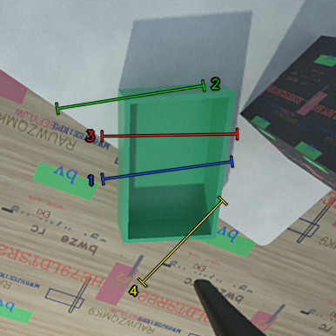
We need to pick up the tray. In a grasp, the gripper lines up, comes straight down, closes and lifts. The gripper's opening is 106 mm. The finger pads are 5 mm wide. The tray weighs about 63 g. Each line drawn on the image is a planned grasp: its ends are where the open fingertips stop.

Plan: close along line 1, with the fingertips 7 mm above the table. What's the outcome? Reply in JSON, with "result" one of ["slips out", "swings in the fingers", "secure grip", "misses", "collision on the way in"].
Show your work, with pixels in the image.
Open fingertips: [102, 179] and [231, 161]
Way in: clear.
The fingers overlap it by 23 mm from their tips.
Width at the pads: 76 mm
Once gripped, the pads press on it about 5° from head-on.
Weight: about 63 g
Center of mass: [167, 164], 7 mm horizontally from the middle of where it's gripped
The pads can hold that.
Answer: {"result": "secure grip"}
